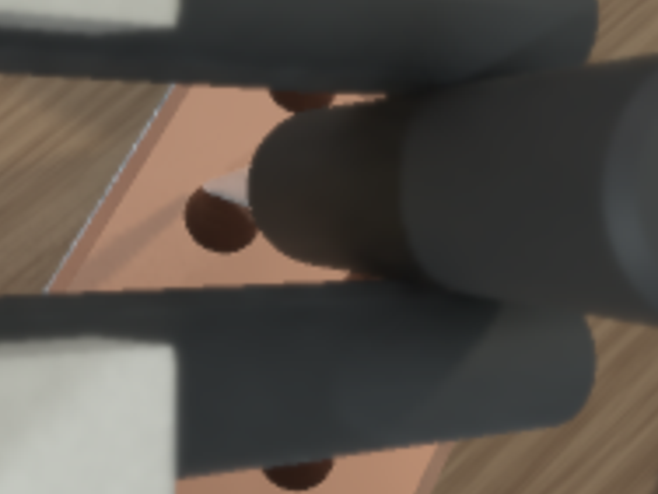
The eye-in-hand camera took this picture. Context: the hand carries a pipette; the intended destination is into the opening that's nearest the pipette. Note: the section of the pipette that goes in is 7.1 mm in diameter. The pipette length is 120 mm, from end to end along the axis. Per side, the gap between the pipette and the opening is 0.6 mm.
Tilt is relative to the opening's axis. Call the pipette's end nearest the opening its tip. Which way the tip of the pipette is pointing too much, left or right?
It points too much to the left.
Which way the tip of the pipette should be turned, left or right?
It should be turned to the right.
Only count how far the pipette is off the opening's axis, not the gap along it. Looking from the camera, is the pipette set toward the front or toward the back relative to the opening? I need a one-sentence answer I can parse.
It is set toward the back.
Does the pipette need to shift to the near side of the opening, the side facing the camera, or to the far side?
near
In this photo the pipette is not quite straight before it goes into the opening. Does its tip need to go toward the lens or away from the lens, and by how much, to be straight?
Toward the lens, 17.6°
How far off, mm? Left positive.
2.5 mm
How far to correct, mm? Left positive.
-2.5 mm
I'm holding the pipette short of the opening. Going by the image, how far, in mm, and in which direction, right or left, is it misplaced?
2.5 mm, left
